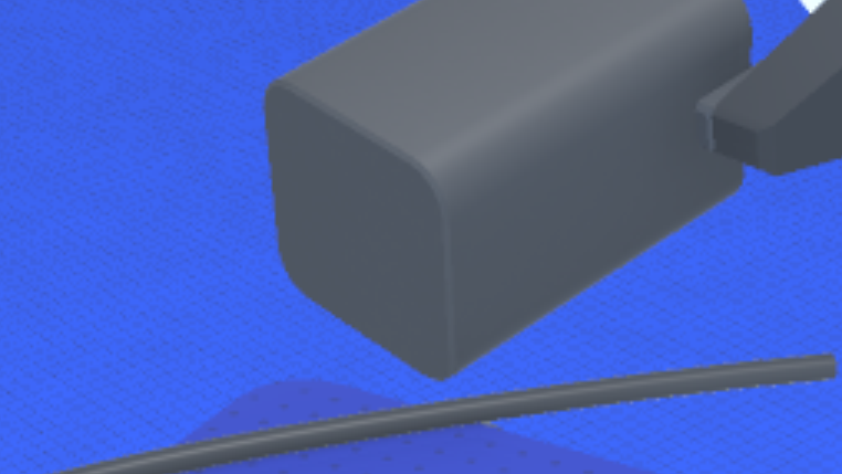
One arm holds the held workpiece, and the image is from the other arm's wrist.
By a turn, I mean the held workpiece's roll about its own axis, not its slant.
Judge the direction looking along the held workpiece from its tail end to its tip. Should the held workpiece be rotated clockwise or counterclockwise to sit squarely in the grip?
Clockwise
